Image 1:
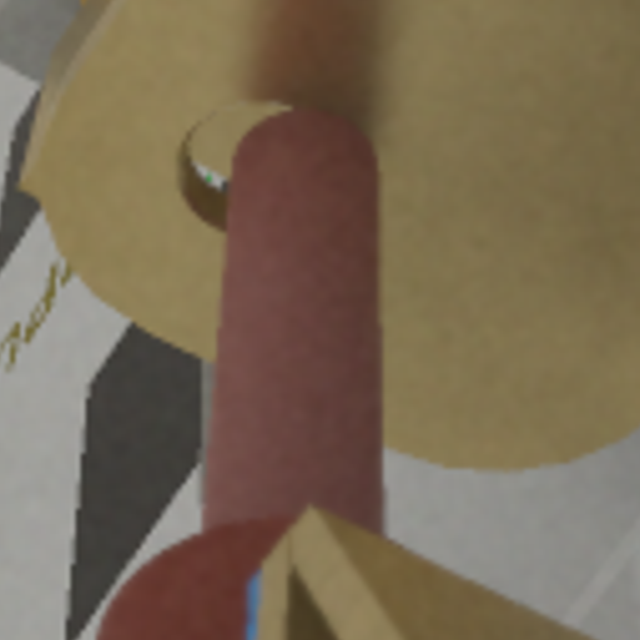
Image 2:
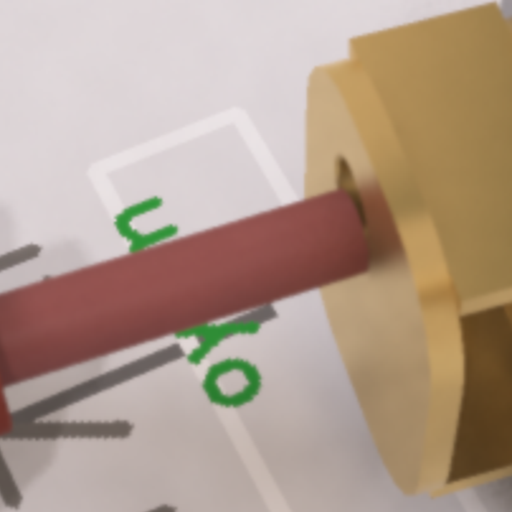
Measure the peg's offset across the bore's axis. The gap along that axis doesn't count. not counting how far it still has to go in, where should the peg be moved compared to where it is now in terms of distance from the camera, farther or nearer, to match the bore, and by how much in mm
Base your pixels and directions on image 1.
farther, 0.7 mm
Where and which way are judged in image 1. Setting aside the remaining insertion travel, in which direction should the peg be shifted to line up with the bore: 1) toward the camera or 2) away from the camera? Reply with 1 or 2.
2
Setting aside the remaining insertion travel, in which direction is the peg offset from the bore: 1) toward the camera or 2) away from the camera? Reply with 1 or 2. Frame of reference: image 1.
1
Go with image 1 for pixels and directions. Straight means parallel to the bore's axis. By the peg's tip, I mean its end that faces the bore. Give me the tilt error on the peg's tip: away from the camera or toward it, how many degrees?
Away from the camera, 2°
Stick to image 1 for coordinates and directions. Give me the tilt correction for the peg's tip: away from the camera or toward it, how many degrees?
Toward the camera, 2°
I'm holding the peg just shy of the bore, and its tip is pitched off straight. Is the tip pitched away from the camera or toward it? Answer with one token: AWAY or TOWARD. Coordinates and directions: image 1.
AWAY
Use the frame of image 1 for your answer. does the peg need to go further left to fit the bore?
yes
